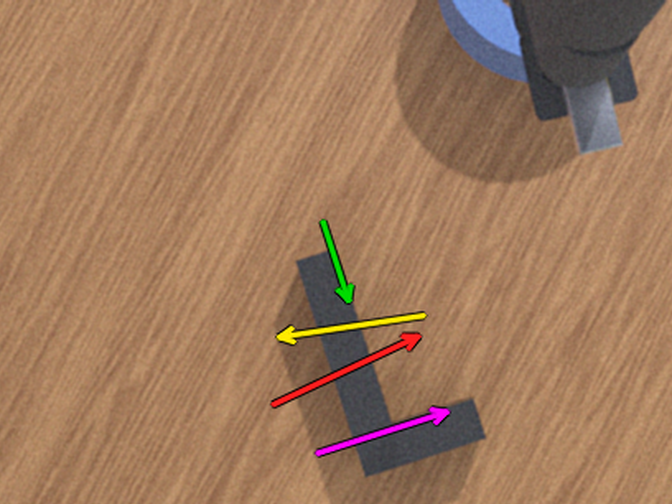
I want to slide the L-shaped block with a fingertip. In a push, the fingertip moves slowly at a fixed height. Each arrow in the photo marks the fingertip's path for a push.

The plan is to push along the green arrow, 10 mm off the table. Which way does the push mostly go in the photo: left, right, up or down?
down

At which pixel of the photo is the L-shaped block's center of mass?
(374, 380)

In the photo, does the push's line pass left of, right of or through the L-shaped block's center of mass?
Through it

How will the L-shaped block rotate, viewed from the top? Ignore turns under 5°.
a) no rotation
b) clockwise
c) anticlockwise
a
